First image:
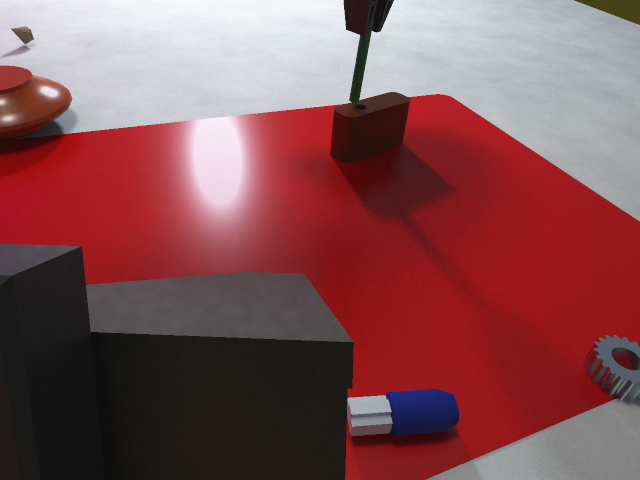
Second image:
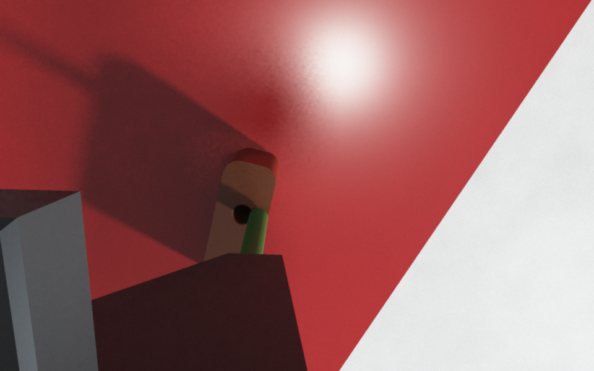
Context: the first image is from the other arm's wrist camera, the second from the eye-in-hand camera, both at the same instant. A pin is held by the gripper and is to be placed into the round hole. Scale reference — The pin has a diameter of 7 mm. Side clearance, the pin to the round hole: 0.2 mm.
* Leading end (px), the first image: [353, 101]
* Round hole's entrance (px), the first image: [361, 106]
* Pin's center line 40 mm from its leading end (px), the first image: [364, 40]
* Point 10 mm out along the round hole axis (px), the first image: [362, 92]
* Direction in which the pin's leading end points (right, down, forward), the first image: [-0.13, 0.83, 0.55]
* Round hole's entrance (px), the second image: [242, 214]
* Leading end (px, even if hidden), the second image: [258, 216]
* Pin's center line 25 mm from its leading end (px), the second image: [252, 247]
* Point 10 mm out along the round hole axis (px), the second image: [239, 222]
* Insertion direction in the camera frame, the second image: [-0.01, -0.22, 0.97]
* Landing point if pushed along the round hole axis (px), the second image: [259, 214]
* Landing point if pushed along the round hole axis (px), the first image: [353, 104]
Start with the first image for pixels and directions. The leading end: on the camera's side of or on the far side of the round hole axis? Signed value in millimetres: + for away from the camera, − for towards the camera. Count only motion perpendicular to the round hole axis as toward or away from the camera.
+3
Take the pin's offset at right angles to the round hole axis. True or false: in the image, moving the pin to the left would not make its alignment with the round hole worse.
False
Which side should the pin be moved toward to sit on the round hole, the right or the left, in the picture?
right
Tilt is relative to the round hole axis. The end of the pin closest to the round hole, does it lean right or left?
It leans left.
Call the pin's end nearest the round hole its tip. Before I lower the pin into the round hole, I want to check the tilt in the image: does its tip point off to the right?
No
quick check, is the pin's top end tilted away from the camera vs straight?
yes
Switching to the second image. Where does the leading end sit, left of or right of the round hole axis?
Right
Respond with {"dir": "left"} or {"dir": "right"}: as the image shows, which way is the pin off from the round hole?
{"dir": "right"}
